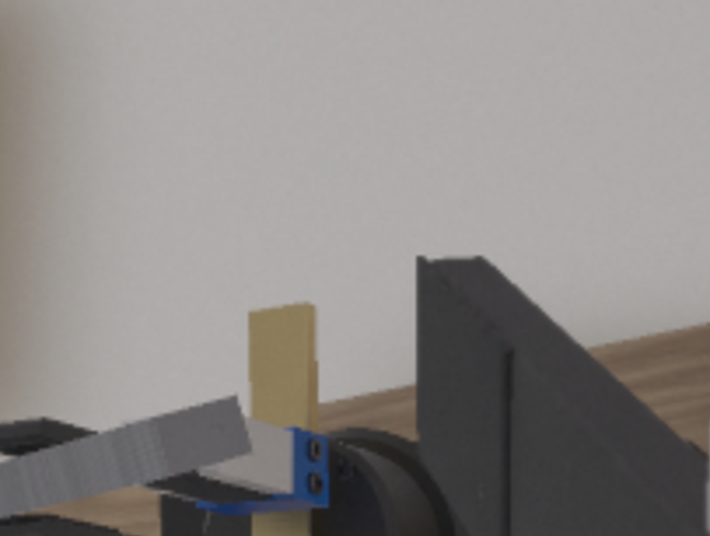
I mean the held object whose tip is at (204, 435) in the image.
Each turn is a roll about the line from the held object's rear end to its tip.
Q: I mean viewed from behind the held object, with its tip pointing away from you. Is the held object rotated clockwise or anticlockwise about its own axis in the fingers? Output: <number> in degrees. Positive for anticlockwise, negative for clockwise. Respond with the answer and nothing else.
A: -19
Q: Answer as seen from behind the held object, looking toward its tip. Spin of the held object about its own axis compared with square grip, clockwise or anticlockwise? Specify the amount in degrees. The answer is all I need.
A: Clockwise, 19°
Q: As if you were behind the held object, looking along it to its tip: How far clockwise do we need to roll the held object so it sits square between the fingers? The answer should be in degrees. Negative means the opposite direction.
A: -19
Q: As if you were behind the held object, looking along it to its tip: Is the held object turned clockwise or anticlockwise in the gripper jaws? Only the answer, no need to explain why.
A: Clockwise
